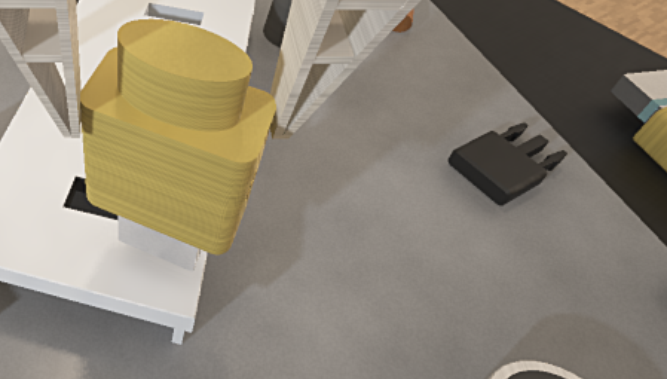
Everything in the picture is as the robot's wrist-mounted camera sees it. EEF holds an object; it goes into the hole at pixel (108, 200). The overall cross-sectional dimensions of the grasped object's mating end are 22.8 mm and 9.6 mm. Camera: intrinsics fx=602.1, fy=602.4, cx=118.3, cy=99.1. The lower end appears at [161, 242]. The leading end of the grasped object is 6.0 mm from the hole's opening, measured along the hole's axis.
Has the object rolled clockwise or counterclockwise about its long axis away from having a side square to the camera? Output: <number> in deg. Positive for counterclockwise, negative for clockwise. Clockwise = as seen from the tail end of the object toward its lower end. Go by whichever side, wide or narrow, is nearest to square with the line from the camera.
-16.6

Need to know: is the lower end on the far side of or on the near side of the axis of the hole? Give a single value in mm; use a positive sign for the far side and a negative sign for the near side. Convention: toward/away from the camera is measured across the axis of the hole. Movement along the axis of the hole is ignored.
-17.7

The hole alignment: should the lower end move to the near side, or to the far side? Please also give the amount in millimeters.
far side, 17.7 mm

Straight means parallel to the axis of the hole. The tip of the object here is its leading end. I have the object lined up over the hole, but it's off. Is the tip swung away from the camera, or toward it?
Away from the camera.

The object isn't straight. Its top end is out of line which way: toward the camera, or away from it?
toward

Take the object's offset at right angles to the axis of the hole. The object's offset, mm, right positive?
16.6 mm

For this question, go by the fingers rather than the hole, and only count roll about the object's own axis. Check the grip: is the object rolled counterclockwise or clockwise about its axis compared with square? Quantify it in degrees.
clockwise, 24.7°

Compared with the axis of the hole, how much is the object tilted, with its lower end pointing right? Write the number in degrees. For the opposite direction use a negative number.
+0.9

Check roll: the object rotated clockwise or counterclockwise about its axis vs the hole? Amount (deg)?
clockwise, 9.7°

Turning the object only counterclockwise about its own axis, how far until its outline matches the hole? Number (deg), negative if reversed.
+9.7
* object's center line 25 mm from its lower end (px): [166, 195]
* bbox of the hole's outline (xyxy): [62, 175, 153, 226]
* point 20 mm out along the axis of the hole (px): [109, 158]
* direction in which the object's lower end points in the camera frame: [0.00, 0.66, 0.76]
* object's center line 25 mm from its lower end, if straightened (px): [168, 188]
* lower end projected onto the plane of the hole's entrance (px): [159, 254]
